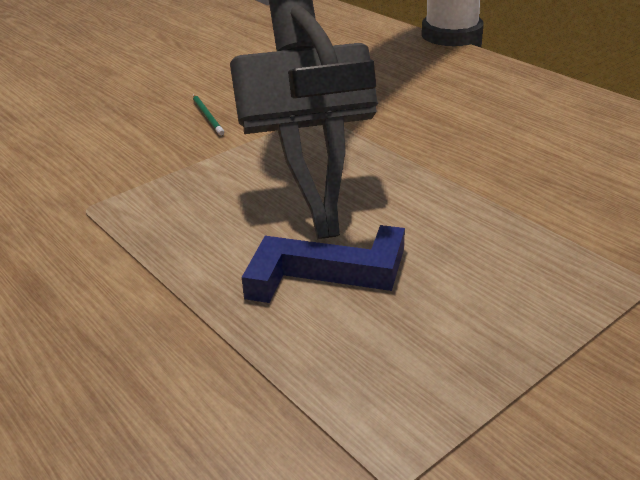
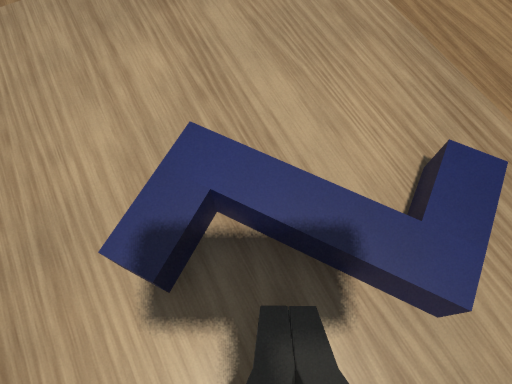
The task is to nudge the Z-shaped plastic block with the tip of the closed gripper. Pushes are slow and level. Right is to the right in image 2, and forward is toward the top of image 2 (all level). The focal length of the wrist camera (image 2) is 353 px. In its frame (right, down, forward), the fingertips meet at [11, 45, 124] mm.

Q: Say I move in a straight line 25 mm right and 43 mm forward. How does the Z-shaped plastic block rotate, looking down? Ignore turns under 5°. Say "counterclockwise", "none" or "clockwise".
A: counterclockwise

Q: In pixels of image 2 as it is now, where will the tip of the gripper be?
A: [346, 206]

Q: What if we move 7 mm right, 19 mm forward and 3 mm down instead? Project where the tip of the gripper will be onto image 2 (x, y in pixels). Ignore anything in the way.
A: [302, 267]
